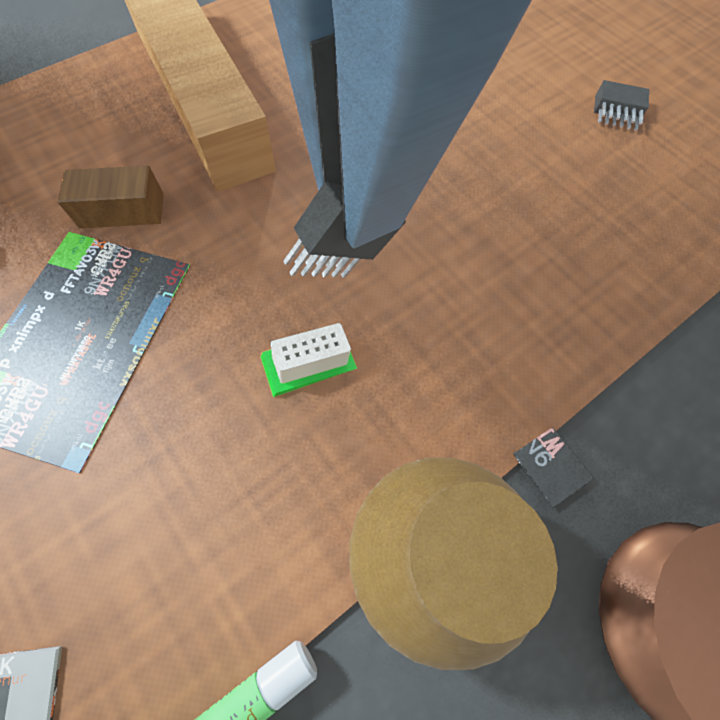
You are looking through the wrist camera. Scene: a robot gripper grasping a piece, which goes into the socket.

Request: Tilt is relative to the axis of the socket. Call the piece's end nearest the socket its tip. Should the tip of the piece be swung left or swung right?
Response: It should be swung right.
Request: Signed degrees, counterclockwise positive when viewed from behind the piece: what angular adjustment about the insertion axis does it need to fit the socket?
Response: -8
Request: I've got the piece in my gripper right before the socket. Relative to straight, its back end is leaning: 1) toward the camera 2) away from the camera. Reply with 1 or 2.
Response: 2
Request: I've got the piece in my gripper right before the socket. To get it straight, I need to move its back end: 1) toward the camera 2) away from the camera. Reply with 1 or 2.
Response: 1
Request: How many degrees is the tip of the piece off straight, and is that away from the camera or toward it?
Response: 15°, toward the camera
